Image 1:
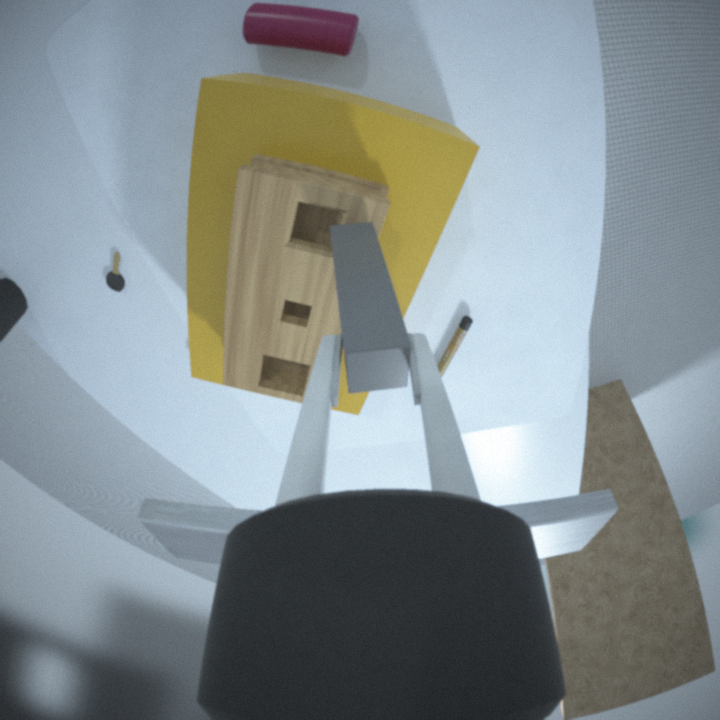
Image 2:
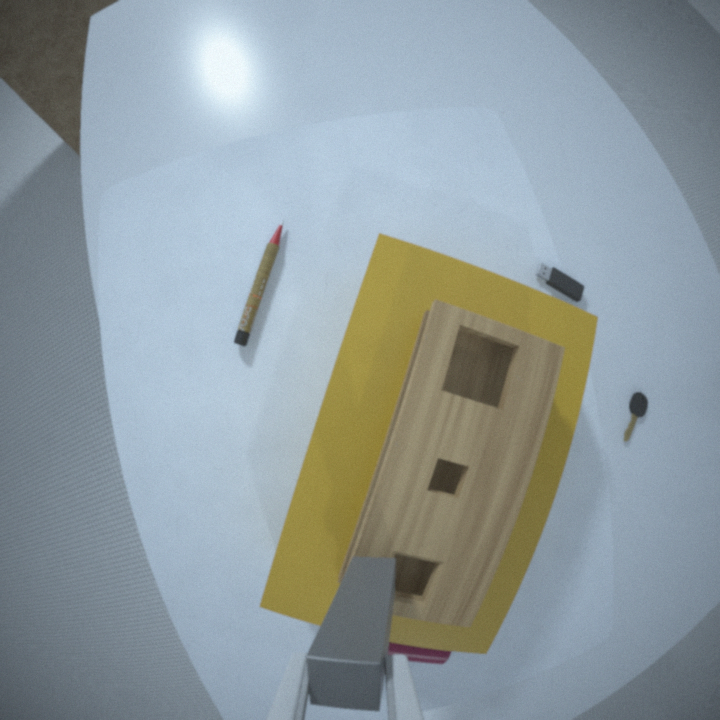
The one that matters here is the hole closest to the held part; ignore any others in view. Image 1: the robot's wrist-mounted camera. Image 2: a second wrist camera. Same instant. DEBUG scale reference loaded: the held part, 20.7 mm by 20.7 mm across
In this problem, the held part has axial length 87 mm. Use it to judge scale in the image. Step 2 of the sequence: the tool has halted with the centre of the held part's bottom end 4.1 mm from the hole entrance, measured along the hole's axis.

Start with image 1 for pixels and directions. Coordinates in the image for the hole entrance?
(315, 229)

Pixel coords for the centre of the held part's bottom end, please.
(352, 241)

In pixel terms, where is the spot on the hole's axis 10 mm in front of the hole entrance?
(312, 237)

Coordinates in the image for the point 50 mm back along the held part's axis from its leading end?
(364, 302)

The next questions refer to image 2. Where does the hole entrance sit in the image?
(410, 580)

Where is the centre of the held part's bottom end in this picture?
(374, 575)

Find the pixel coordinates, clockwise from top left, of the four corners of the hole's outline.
(395, 554), (440, 564), (424, 603), (380, 594)

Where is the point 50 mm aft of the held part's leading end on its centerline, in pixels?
(360, 626)

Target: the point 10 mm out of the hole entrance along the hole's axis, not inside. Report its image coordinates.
(413, 589)

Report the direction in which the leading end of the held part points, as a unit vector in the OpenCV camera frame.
[0.12, 0.16, 0.98]

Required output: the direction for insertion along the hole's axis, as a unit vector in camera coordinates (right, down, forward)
[-0.03, 0.10, 0.99]

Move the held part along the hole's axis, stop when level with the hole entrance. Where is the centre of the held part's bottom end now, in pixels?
(373, 572)

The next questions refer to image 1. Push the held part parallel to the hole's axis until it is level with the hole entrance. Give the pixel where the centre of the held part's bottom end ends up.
(352, 237)

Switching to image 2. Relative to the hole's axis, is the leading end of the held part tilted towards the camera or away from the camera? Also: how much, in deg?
away, 5°

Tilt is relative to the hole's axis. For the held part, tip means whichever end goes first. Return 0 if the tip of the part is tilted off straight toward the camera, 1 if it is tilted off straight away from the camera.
1

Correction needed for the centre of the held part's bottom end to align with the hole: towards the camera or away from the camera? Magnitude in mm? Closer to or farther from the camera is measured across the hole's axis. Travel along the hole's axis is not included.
away, 9.5 mm

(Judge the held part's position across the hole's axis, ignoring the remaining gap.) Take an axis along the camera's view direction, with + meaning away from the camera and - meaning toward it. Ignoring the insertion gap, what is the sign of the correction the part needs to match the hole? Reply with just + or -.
+

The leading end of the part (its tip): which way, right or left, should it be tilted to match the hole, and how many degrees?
Left, 8°

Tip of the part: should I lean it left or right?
Left.

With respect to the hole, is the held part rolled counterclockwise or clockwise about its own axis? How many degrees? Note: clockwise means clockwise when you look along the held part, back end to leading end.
counterclockwise, 18°

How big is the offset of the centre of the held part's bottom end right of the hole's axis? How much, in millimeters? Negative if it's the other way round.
-17.2

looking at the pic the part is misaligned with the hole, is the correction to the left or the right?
to the right
